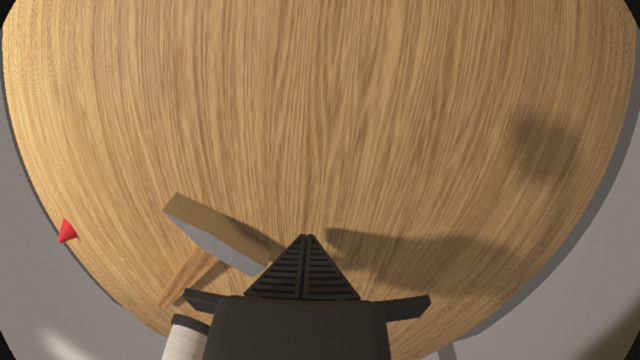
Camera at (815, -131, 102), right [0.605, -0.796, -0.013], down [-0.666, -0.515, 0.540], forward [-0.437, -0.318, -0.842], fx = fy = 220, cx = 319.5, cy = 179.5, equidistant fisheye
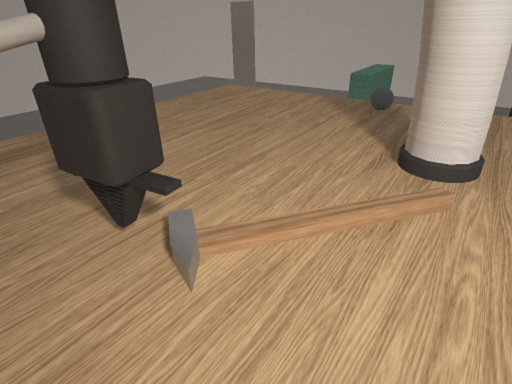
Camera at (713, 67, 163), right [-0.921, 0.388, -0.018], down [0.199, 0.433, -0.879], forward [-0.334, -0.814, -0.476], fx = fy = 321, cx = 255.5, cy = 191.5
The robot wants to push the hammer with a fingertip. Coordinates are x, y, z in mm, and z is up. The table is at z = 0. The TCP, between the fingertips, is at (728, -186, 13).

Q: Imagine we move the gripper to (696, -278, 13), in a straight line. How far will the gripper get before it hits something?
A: All the way

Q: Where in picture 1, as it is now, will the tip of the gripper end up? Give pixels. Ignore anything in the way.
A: (371, 298)
